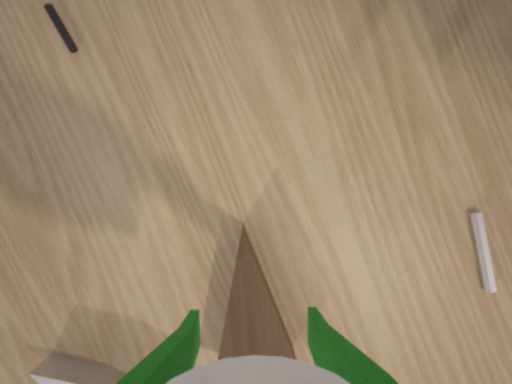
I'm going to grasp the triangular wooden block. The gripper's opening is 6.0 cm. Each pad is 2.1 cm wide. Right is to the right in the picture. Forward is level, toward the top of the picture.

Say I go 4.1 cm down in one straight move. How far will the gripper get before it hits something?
All the way
